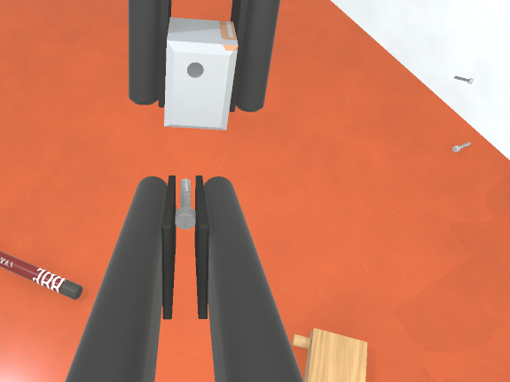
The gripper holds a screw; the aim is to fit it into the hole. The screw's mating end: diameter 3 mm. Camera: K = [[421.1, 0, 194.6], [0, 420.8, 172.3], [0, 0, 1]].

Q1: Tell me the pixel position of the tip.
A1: (185, 182)
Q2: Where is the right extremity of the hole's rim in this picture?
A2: (203, 70)
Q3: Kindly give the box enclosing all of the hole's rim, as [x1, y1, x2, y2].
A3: [187, 62, 203, 78]
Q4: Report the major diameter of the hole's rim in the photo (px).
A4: 17 px
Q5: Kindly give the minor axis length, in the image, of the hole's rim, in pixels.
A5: 16 px
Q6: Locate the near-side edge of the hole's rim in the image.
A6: (195, 62)
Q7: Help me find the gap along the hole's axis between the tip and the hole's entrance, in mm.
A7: 3.7 mm
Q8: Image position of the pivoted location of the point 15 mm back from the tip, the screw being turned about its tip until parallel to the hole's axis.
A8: (184, 218)
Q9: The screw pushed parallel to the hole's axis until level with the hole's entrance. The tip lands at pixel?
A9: (185, 174)
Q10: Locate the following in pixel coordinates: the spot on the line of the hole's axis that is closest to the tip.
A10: (195, 76)
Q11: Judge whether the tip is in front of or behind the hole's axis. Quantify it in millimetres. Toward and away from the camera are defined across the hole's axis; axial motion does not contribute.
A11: Behind, 32.9 mm
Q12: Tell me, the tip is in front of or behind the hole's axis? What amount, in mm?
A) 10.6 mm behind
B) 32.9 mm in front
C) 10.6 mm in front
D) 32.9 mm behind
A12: D
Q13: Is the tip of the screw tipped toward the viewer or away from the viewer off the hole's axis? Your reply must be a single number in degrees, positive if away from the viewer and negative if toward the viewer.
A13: 0
